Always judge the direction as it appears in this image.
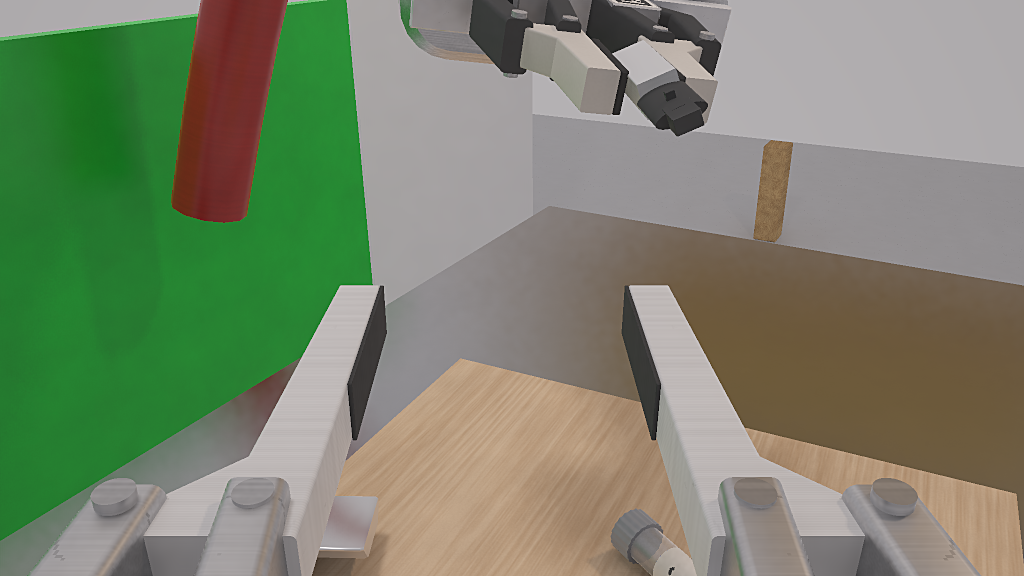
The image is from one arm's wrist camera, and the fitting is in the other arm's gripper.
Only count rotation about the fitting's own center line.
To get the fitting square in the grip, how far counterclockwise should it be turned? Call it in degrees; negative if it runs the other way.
-30
